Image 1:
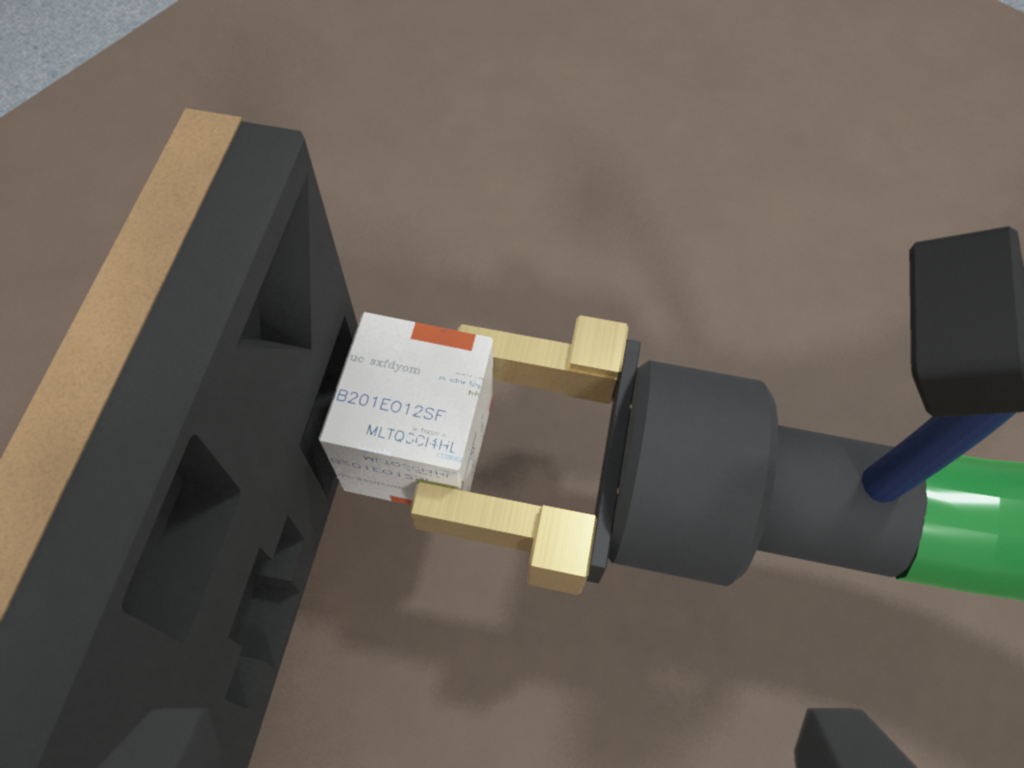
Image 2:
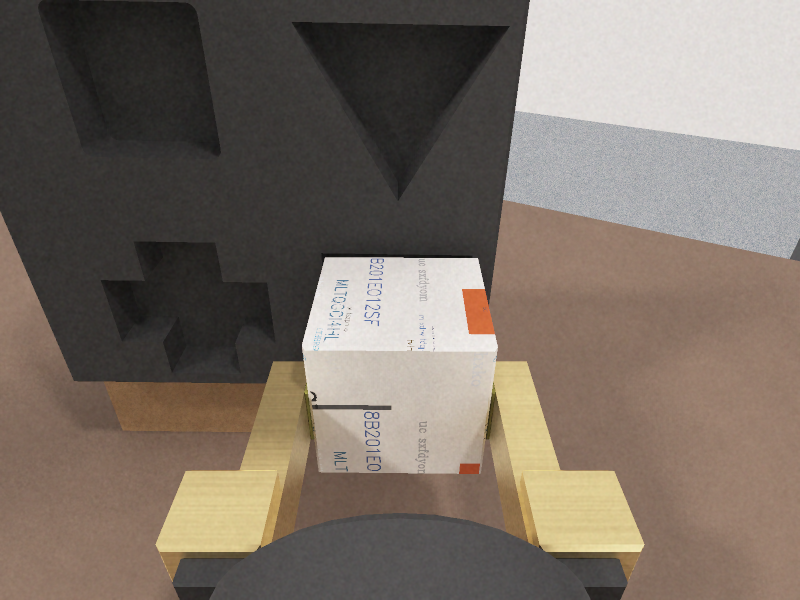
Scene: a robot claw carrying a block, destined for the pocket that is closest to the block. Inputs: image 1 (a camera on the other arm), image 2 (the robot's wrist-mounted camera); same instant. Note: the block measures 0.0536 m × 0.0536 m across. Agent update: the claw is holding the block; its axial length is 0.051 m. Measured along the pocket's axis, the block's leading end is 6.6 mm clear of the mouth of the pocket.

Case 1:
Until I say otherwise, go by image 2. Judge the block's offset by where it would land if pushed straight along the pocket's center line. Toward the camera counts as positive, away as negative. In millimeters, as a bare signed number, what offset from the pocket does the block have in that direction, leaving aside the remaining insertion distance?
3.8
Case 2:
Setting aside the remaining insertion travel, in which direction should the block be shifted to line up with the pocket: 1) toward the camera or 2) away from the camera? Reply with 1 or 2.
2
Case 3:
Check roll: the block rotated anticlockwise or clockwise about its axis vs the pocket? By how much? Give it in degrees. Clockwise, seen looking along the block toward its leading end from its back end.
1° anticlockwise
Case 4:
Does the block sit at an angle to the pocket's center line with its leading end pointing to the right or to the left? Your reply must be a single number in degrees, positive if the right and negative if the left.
1
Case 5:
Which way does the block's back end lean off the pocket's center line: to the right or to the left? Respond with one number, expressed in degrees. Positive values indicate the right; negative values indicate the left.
-1
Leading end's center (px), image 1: (351, 404)
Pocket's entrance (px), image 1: (335, 409)
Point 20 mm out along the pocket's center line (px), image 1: (384, 419)
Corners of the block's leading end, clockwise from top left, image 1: (361, 314), (378, 376), (342, 487), (318, 438)
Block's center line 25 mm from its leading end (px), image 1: (413, 417)
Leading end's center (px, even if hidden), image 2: (401, 318)
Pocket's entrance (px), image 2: (395, 316)
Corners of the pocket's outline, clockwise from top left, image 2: (321, 253), (472, 255), (460, 370), (329, 368)
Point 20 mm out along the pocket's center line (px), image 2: (395, 347)
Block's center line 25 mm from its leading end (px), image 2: (400, 361)
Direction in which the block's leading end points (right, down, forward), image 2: [0.01, -0.56, 0.83]
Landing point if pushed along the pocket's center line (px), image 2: (401, 308)
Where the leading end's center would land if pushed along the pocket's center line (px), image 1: (335, 401)
